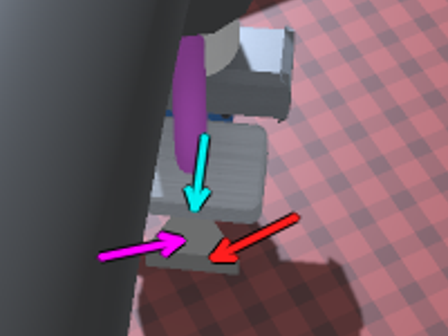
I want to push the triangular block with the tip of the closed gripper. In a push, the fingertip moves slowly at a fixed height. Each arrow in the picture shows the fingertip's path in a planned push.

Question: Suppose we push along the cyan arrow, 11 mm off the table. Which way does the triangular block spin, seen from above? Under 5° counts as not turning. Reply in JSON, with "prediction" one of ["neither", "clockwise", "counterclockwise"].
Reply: {"prediction": "neither"}
